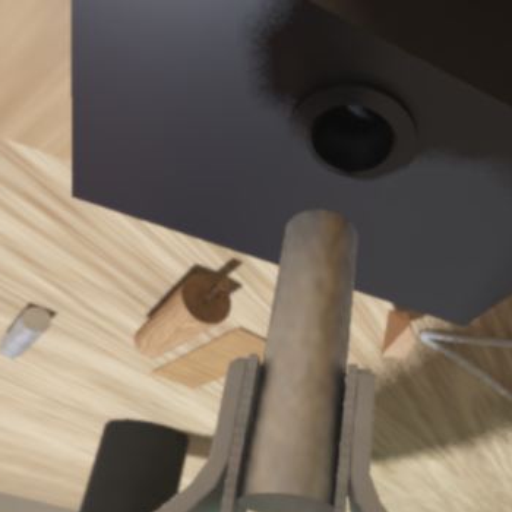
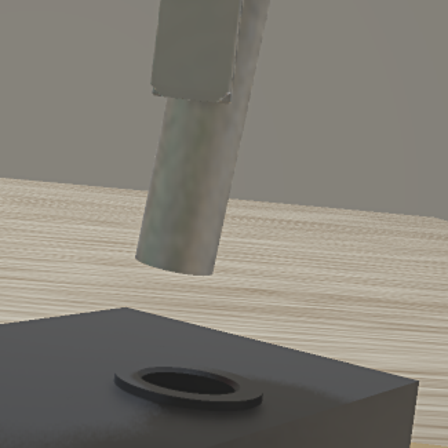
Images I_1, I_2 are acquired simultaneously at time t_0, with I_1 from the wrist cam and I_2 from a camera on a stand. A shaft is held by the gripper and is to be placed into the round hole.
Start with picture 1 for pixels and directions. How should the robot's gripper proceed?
Swing the shaft's back end 5° away from the camera, pivoting on its tip. Move the shaft 4 mm right and 6 mm towards the camera. Then guide it straight in.
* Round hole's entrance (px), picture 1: [351, 143]
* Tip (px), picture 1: [321, 236]
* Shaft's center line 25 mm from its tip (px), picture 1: [308, 339]
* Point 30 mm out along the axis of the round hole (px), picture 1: [338, 260]
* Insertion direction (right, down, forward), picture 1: [0.09, -0.90, 0.43]
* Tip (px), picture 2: [173, 265]
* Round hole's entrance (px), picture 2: [188, 380]
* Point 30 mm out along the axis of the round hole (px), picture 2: [208, 220]
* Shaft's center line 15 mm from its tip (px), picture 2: [189, 187]
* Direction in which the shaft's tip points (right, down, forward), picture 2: [-0.18, 0.97, 0.13]
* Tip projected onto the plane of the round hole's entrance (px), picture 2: [161, 370]
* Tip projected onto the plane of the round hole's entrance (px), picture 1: [331, 163]
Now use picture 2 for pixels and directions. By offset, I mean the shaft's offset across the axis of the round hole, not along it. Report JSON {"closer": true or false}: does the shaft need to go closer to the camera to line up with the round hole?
{"closer": true}
